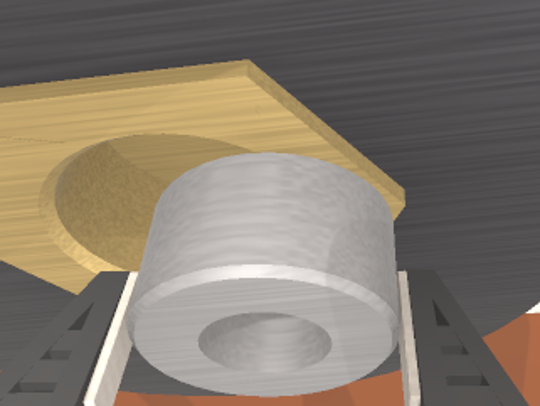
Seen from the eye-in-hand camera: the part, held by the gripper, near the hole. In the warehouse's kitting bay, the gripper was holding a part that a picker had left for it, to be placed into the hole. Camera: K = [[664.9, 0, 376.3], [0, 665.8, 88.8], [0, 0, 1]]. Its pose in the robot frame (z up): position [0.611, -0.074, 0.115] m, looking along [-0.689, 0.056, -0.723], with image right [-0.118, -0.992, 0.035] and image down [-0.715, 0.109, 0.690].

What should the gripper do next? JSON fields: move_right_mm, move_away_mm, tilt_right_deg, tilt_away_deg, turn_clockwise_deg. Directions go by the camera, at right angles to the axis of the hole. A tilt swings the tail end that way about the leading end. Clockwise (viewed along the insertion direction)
{"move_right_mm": -13.8, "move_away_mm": 3.8, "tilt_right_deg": 0, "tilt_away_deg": 0, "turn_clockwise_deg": 0}
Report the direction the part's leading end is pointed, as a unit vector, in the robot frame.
[0.00, 0.00, -1.00]
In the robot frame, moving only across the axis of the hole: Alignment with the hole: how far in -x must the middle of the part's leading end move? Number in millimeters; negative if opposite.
-1.2
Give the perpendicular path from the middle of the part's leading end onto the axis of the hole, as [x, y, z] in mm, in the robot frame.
[1.2, 14.2, 0.0]
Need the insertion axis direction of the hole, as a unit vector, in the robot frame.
[0.00, 0.00, -1.00]
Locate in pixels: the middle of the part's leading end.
[275, 230]
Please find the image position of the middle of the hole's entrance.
[186, 227]
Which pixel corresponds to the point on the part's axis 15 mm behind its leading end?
[267, 320]
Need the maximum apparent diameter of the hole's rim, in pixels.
263 px
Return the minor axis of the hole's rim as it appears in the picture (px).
148 px
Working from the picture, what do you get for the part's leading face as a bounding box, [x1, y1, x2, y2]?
[154, 152, 393, 290]
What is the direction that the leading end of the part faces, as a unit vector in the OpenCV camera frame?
[-0.03, -0.69, 0.72]
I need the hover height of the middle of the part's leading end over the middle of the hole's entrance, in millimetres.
1.4 mm
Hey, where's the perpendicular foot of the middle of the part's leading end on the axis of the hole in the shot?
[184, 234]
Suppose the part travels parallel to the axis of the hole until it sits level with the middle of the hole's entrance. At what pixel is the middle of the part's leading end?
[276, 222]
